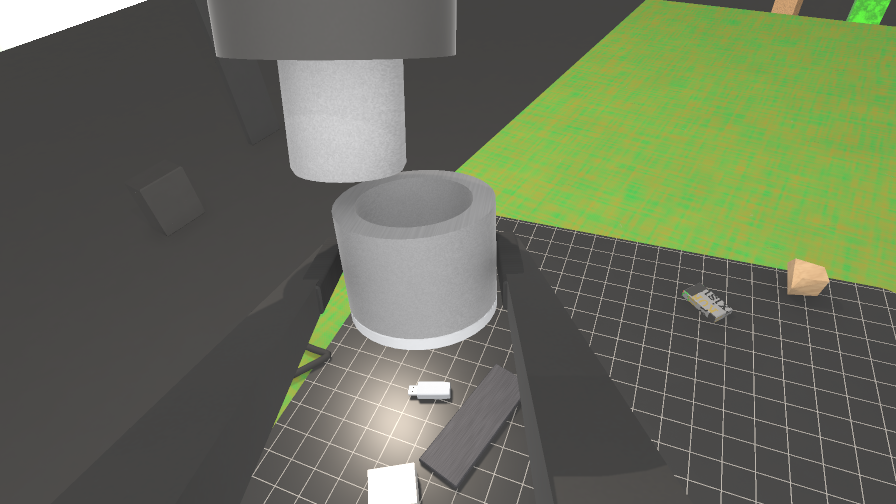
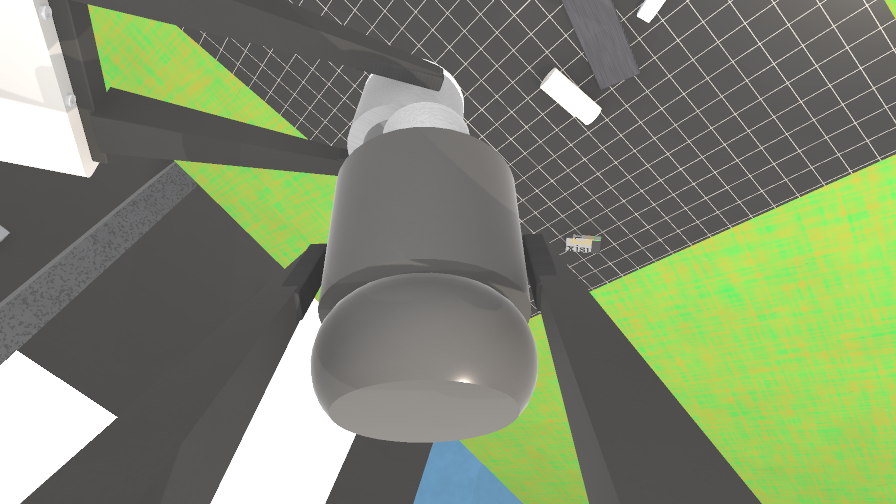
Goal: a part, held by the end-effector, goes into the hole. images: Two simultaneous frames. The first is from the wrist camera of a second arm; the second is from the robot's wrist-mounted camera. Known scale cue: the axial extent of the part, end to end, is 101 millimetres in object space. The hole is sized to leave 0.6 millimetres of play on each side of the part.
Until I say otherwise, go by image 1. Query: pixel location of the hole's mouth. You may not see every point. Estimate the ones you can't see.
[413, 199]
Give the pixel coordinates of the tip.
[349, 168]
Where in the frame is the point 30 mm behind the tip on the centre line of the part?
[340, 50]
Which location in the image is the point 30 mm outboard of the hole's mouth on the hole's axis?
[402, 87]
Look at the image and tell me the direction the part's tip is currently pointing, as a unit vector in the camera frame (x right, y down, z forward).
[0.00, 0.92, 0.40]
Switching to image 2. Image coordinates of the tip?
[426, 135]
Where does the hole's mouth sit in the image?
[403, 153]
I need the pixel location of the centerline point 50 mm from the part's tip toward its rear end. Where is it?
[425, 247]
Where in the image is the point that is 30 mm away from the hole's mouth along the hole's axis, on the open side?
[392, 206]
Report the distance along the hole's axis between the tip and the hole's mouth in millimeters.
8 mm
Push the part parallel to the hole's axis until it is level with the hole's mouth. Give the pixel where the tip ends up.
[428, 122]
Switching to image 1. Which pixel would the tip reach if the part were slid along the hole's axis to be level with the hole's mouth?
[354, 195]
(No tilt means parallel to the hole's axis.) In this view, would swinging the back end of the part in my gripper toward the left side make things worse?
No
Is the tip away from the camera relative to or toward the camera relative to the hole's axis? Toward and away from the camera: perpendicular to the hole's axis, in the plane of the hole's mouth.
away
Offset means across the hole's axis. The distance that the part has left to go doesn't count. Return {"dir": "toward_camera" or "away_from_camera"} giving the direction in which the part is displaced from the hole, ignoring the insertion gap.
{"dir": "away_from_camera"}
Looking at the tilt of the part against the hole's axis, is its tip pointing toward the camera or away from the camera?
toward
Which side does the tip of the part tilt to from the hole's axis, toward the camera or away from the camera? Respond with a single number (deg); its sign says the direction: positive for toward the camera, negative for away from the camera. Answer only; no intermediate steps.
6
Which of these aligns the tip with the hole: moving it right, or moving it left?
right
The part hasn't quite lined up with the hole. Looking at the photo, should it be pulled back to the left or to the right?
It should be pulled back to the right.
